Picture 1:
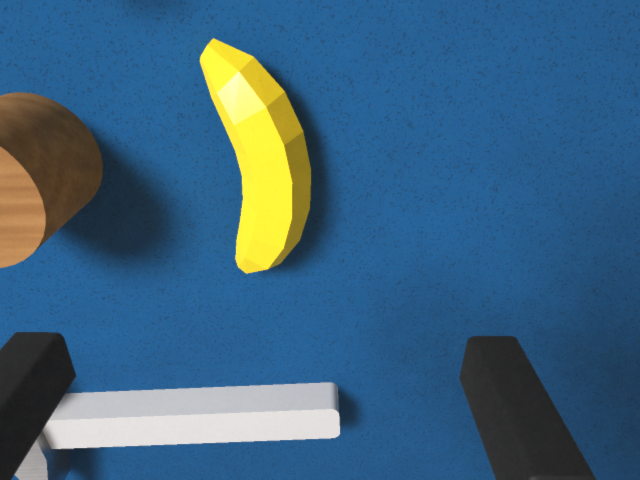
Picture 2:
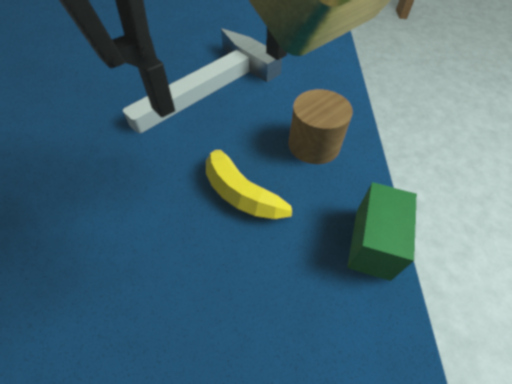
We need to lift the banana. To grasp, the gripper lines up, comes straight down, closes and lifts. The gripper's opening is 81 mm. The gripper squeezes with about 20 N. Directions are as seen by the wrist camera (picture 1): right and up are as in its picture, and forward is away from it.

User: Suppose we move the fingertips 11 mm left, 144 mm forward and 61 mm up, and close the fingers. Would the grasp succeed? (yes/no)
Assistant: yes

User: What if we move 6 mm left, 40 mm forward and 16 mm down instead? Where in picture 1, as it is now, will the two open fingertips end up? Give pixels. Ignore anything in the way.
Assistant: [122, 375] and [399, 377]

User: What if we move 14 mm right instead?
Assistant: [137, 355] and [528, 358]

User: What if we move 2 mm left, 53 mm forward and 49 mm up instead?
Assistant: [153, 161] and [404, 164]

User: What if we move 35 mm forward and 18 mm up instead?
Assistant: [137, 261] and [424, 264]
